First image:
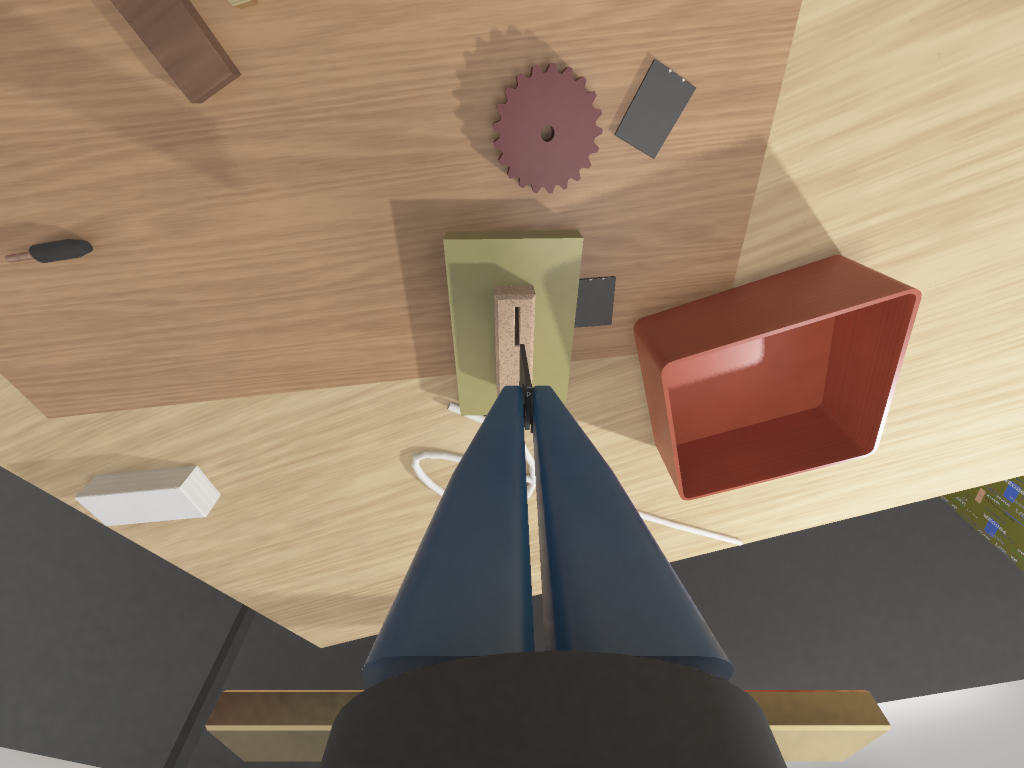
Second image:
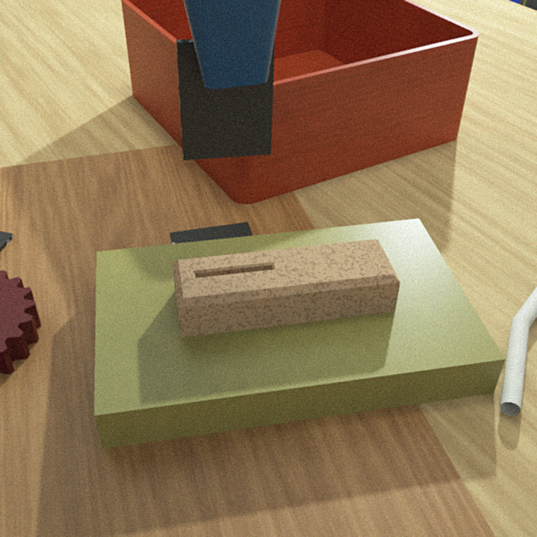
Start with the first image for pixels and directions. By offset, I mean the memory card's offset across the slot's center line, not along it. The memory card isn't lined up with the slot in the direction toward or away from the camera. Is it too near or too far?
Too near
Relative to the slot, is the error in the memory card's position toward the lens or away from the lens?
Toward the lens
